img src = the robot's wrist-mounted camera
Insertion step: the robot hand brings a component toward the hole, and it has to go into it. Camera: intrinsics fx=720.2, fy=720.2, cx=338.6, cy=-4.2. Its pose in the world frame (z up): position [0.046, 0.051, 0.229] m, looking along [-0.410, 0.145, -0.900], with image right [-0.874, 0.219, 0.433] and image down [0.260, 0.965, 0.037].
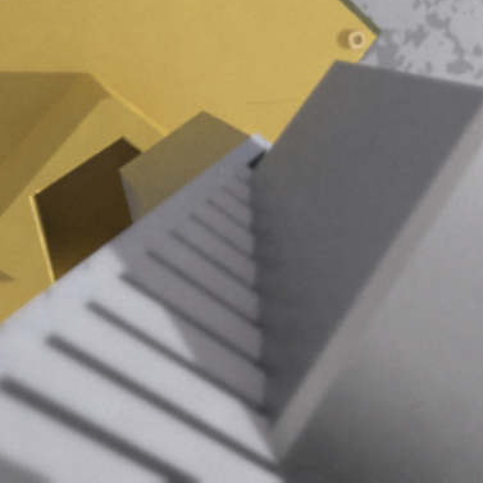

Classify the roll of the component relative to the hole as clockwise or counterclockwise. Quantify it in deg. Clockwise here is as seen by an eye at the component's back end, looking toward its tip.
counterclockwise, 1°
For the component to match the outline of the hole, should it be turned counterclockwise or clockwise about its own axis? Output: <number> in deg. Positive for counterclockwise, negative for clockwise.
-1
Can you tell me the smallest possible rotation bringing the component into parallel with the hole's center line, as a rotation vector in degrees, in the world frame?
[-2, 1, 0]
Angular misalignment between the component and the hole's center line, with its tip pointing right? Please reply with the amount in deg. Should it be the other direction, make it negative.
0
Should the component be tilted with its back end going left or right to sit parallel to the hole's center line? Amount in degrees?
0°
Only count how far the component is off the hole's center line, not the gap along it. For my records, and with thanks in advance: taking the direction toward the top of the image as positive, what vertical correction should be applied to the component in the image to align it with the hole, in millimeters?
-10.3 mm
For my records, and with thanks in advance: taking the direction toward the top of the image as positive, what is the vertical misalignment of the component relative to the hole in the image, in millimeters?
+10.3 mm
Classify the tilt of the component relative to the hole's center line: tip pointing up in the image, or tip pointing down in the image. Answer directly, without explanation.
down
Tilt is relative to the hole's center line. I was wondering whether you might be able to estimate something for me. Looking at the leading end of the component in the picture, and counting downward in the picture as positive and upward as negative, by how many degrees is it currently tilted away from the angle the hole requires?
+2°
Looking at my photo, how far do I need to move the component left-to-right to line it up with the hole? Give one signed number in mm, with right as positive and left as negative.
-11.2 mm
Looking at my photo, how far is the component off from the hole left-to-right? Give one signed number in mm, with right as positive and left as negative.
+11.2 mm
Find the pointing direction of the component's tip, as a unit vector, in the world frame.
[0.02, 0.03, -1.00]
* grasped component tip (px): [197, 192]
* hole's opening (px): [114, 219]
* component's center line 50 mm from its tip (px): [310, 297]
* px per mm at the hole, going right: 5.2
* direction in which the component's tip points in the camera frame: [-0.44, 0.00, 0.90]
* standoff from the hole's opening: 21.9 mm
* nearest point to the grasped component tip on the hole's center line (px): [133, 259]
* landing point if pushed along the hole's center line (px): [169, 162]
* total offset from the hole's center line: 15.2 mm
